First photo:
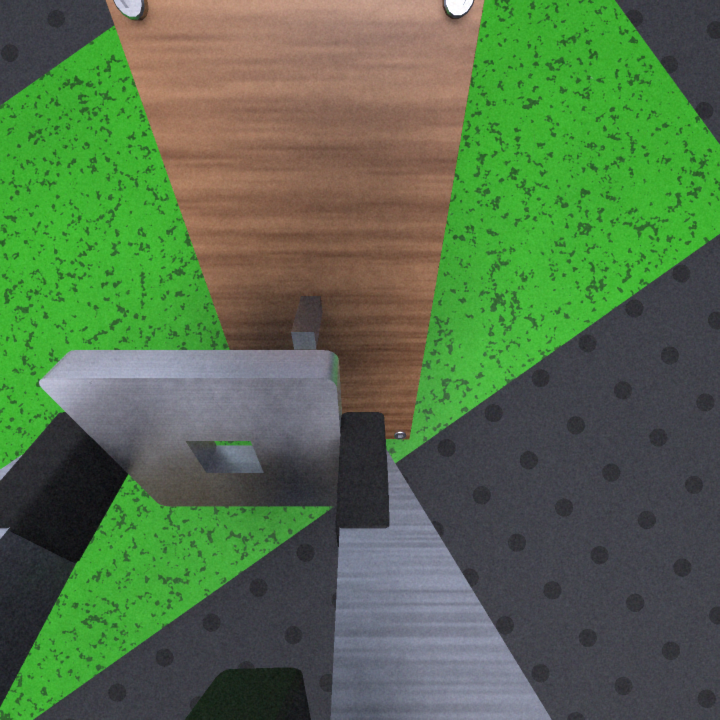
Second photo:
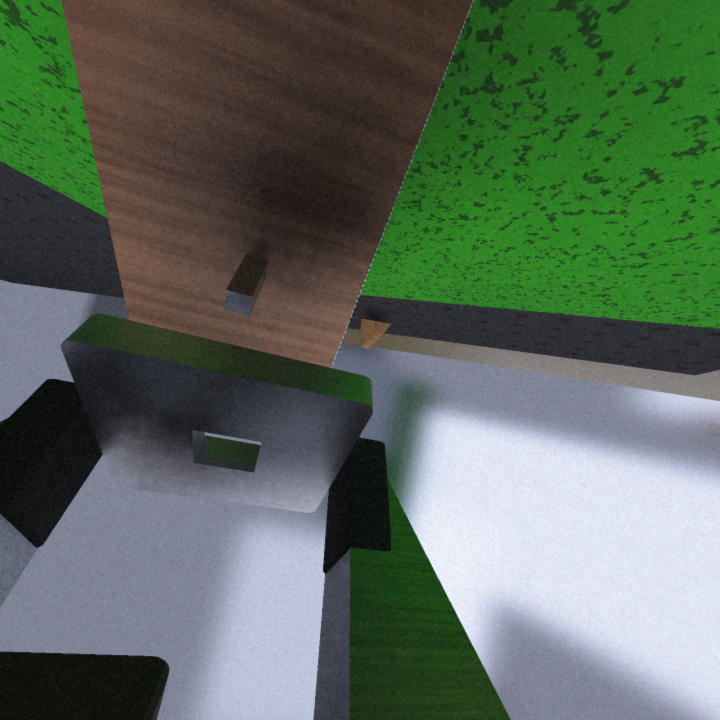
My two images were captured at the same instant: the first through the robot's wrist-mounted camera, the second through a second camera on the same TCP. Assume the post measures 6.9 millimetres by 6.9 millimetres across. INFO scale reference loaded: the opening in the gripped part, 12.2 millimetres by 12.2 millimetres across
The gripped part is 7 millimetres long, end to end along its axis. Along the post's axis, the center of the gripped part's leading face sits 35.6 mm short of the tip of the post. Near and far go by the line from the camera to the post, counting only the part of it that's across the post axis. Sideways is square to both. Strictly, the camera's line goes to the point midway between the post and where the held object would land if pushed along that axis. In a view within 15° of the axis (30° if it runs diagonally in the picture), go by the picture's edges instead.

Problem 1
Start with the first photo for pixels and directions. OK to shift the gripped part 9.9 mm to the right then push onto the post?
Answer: Yes. It's already straight, so go ahead.
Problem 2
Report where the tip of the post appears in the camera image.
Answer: [303, 340]
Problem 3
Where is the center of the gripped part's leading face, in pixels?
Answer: [236, 429]
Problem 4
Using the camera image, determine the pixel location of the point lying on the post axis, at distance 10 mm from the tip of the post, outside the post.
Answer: [299, 362]
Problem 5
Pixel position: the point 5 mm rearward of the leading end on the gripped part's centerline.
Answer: [229, 450]
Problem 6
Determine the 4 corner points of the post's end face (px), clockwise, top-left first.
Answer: [291, 331], [314, 331], [316, 349], [294, 349]
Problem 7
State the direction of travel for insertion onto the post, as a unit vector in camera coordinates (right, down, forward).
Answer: [0.00, -0.66, 0.75]
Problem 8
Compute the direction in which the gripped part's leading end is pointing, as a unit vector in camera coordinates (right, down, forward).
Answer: [0.00, -0.68, 0.73]
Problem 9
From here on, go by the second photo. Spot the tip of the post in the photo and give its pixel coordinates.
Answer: [238, 303]
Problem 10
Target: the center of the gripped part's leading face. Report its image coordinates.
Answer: [235, 424]
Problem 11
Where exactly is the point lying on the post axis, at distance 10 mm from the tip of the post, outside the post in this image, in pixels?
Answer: [227, 325]
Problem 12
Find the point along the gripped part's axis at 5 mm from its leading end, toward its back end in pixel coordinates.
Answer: [228, 445]
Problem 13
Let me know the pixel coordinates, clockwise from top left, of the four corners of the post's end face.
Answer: [225, 289], [252, 296], [249, 316], [224, 310]
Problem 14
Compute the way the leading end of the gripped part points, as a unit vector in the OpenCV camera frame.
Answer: [0.00, -0.68, 0.73]
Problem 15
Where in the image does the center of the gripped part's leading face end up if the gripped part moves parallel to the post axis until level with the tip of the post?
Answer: [270, 322]
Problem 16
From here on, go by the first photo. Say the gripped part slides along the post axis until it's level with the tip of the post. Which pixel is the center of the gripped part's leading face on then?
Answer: [271, 331]
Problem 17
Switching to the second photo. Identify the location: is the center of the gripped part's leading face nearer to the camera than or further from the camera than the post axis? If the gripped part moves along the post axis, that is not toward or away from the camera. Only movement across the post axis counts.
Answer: Further
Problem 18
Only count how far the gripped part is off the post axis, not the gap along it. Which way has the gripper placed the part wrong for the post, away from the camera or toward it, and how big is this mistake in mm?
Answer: Away from the camera, 1.8 mm.
